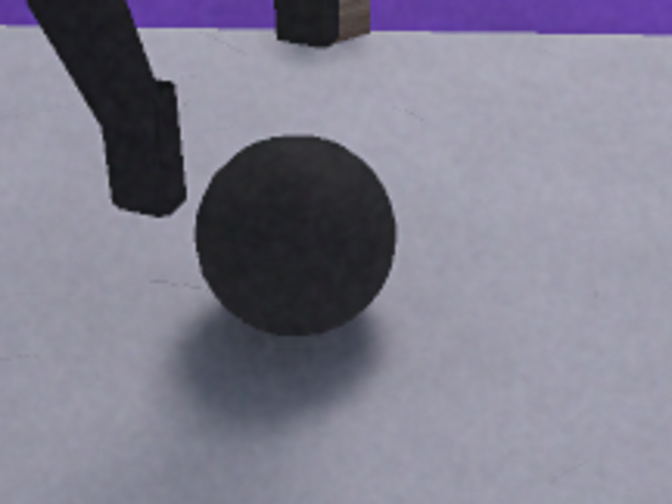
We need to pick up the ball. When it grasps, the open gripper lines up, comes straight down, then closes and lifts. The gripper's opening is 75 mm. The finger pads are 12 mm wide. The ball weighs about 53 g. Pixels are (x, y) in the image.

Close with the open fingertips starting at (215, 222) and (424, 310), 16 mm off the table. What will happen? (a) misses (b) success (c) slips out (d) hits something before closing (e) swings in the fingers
b
